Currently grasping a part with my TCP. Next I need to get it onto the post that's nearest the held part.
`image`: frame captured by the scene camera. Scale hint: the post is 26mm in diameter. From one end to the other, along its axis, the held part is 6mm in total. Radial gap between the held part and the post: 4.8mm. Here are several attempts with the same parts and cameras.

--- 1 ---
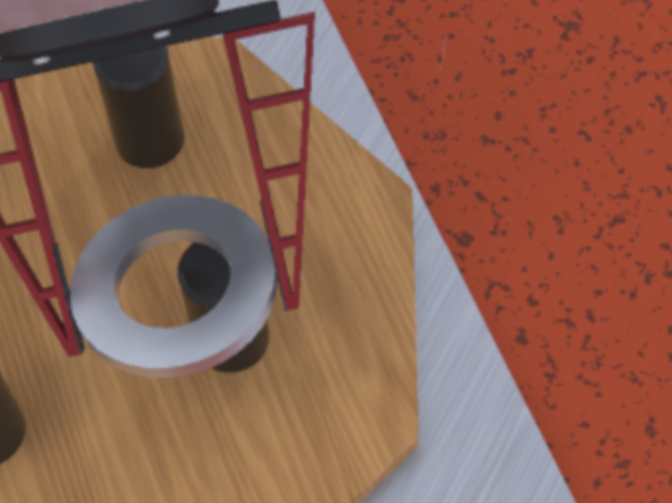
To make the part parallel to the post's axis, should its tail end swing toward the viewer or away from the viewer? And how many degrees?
9° toward
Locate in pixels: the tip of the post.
(218, 267)

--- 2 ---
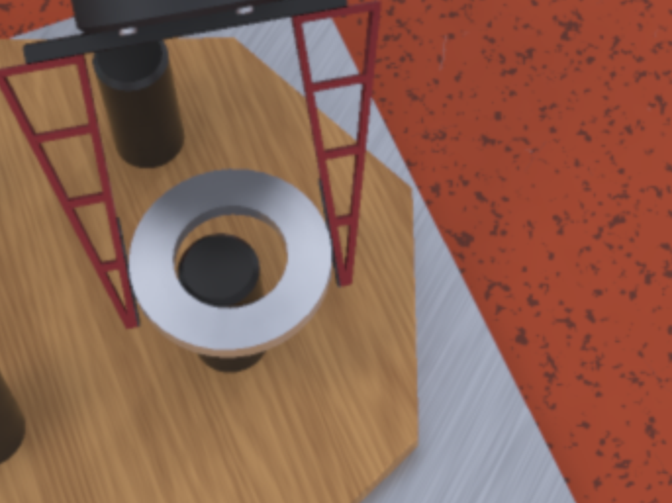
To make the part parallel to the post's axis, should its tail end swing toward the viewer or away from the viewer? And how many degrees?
0°
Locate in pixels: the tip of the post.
(218, 267)

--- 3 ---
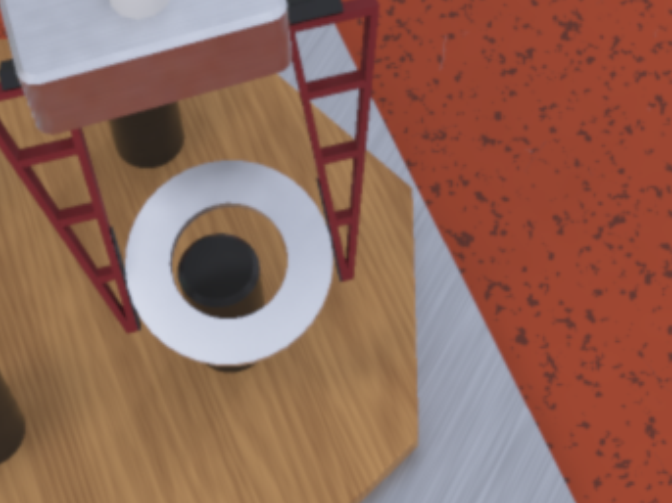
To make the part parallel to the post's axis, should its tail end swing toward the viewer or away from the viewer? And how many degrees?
16° away
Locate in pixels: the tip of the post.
(218, 267)

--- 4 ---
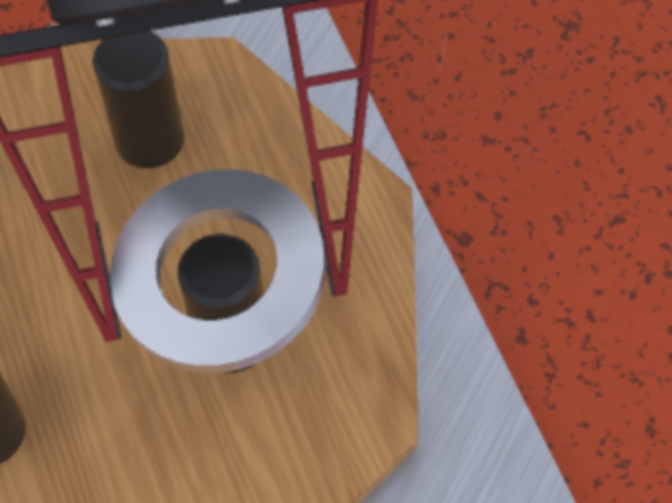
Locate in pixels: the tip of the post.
(218, 267)

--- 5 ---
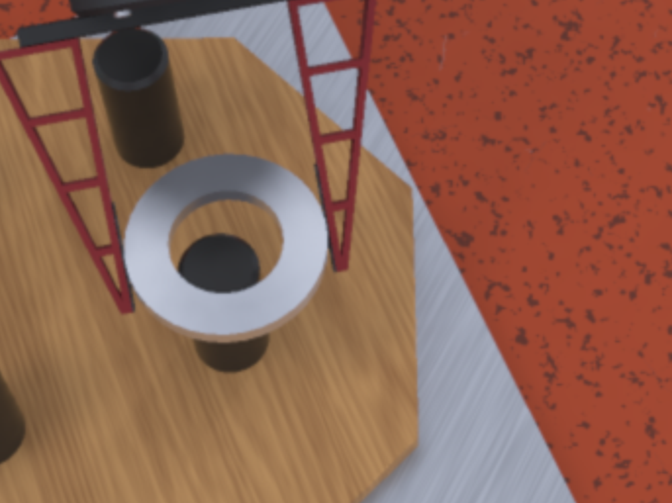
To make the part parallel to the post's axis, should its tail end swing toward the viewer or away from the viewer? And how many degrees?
0°
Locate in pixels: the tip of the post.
(218, 267)

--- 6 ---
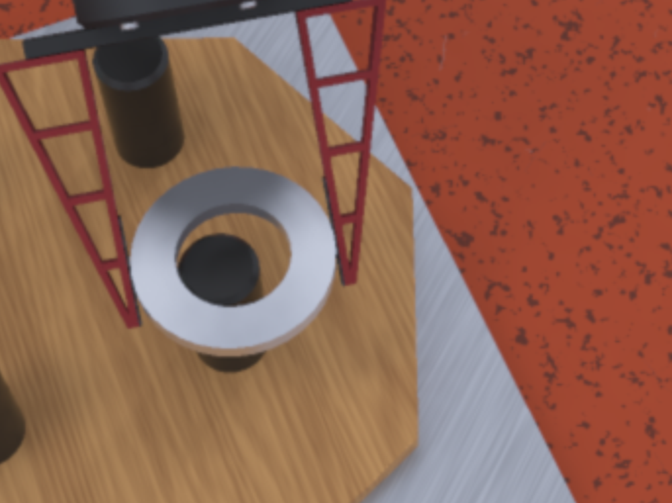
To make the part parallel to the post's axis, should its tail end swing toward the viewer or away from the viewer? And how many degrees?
1° toward
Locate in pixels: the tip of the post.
(218, 267)

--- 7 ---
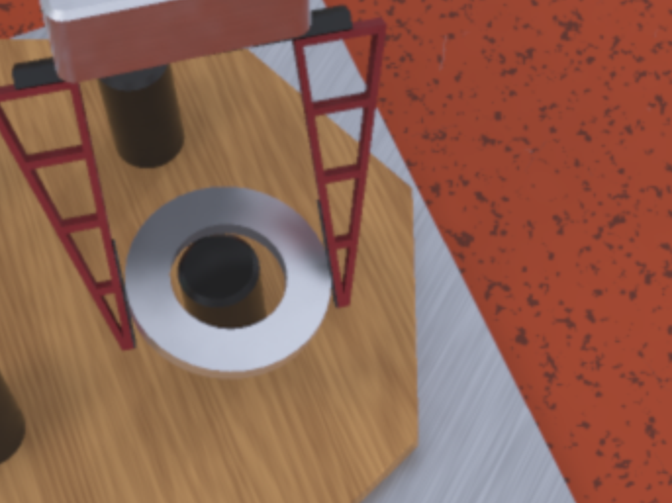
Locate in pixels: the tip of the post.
(218, 267)

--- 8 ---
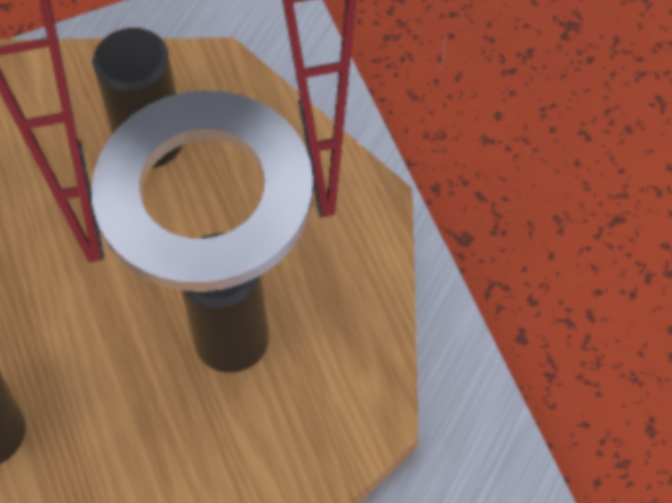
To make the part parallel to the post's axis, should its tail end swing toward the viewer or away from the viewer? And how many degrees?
0°
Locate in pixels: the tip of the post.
(218, 267)
